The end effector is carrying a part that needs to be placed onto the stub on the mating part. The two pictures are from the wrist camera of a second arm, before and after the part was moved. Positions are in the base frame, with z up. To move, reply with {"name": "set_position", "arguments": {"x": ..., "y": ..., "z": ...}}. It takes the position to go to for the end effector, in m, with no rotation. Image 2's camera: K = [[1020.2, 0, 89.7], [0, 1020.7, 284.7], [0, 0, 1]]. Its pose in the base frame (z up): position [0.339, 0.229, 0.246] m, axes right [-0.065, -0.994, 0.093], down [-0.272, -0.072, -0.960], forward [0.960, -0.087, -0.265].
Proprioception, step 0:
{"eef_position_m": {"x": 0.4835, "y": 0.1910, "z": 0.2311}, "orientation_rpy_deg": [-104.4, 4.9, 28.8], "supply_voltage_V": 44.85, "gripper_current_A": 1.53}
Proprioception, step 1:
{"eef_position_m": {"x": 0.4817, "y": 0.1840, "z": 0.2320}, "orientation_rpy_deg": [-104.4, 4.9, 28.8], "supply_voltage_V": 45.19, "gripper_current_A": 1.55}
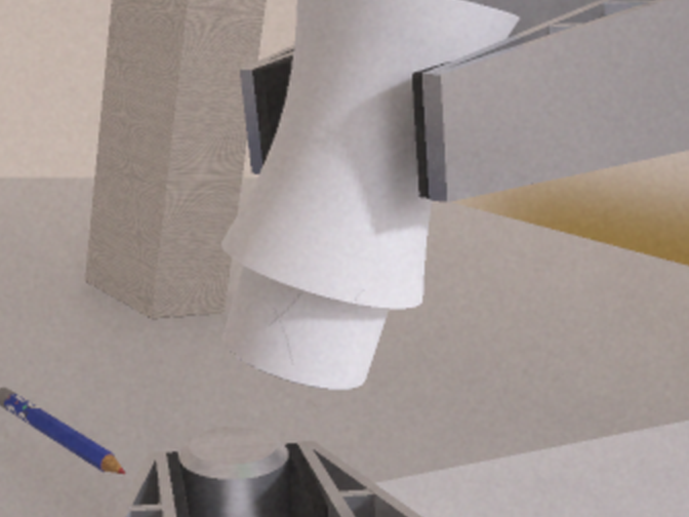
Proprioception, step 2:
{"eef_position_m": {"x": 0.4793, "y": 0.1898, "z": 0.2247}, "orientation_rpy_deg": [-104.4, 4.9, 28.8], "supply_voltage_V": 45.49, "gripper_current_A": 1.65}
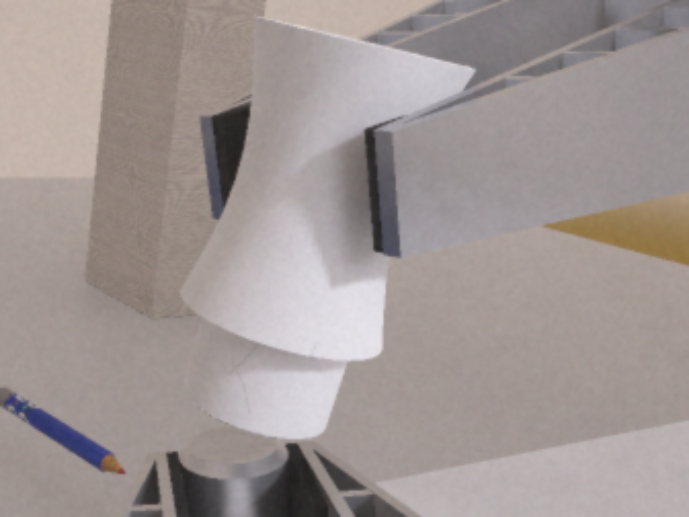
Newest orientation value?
[-104.4, 4.9, 28.8]
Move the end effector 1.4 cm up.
{"name": "set_position", "arguments": {"x": 0.4793, "y": 0.1898, "z": 0.2387}}
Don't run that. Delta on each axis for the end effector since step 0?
{"x": -0.0042, "y": -0.0012, "z": -0.0064}
